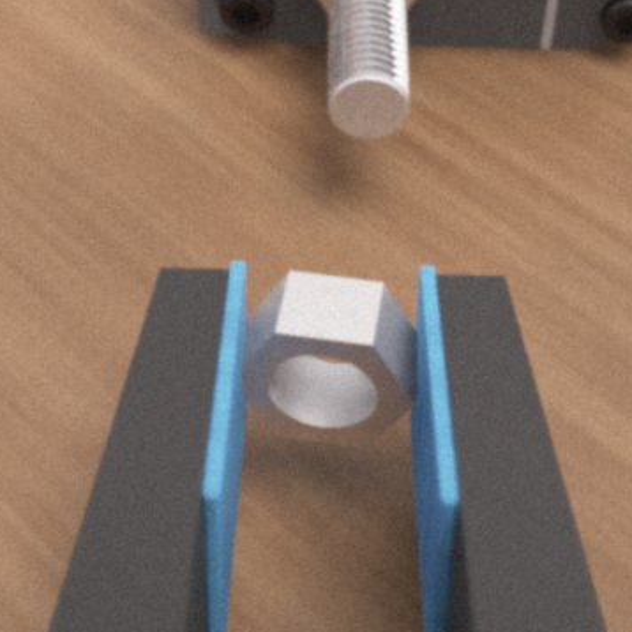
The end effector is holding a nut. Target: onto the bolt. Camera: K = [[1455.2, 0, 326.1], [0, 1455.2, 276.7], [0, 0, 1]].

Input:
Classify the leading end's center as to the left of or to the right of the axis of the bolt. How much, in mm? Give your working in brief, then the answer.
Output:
Leading end at [334, 328], bolt at [368, 109]
Gap along the axis ≈ 27.8 mm
Pushed straight on, it lands at [337, 109]
Its miss has a component of 30.9 px to the left
Scale that way ≈ 10.53 px/mm
Offset = 30.9 / 10.53 = 2.9 mm
=> Left, 2.9 mm
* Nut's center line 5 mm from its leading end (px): [325, 374]
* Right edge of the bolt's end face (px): [409, 109]
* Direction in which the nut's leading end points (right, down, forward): [0.15, -0.71, 0.68]
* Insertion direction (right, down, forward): [0.01, -0.72, 0.69]
